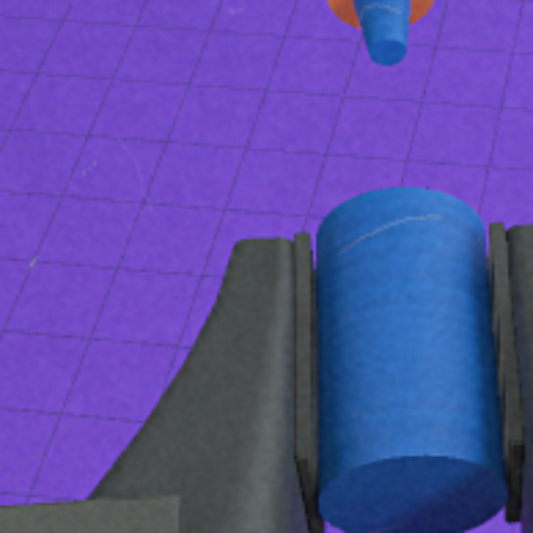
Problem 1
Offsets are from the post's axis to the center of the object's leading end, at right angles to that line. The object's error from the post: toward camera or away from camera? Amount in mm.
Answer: Away from camera, 2 mm.

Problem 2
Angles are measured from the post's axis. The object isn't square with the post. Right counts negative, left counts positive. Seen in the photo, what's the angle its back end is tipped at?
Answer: 2.2°

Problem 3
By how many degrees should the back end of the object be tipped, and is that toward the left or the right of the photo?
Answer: 2.2°, toward the right.
